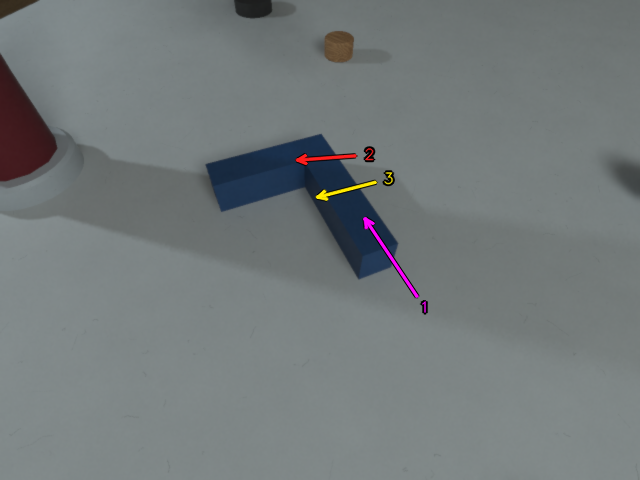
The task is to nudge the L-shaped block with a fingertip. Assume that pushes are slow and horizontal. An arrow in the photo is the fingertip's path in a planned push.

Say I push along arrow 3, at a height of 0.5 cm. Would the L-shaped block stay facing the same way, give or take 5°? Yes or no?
Yes

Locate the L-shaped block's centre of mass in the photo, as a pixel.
(307, 190)
